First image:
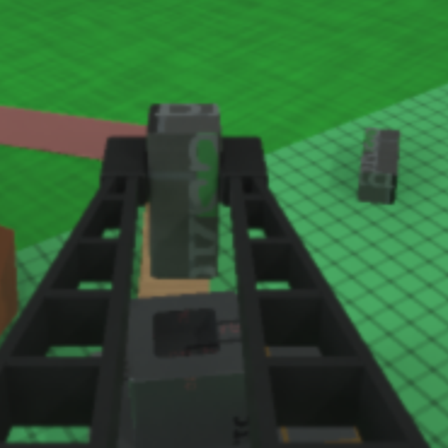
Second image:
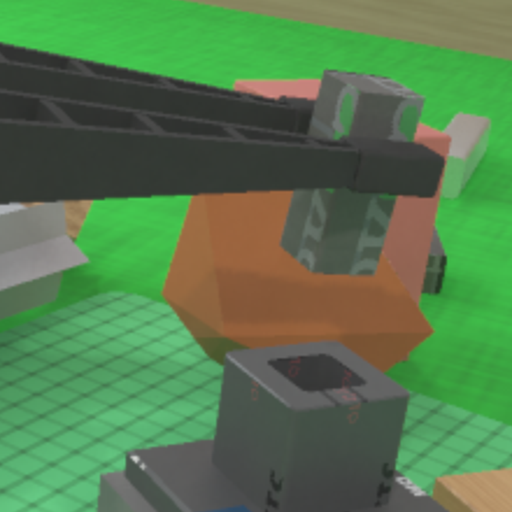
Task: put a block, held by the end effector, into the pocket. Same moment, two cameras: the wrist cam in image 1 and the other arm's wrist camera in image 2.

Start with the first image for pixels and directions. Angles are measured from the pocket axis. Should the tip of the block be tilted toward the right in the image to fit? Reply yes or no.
yes
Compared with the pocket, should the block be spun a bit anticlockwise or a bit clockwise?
anticlockwise
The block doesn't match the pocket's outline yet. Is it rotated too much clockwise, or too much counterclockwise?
It's rotated too much clockwise.
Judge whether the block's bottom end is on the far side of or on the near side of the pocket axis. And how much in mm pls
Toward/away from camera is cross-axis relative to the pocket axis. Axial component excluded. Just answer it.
3 mm to the near side
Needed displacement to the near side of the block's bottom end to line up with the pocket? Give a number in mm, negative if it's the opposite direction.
-3
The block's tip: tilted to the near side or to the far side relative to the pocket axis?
Near side
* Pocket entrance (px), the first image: [185, 332]
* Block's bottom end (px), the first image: [184, 260]
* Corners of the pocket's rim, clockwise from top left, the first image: [151, 312], [214, 307], [221, 353], [154, 358]
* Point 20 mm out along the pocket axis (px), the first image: [181, 270]
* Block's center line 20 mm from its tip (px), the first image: [184, 184]
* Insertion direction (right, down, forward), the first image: [0.04, 0.84, 0.54]
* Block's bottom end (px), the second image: [326, 260]
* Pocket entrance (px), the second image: [316, 372]
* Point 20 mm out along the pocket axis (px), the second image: [331, 283]
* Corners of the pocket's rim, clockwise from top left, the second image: [263, 360], [327, 353], [370, 384], [304, 392]
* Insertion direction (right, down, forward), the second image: [-0.11, 0.90, 0.42]
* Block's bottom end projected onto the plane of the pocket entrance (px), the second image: [307, 374]
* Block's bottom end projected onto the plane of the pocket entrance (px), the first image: [188, 339]
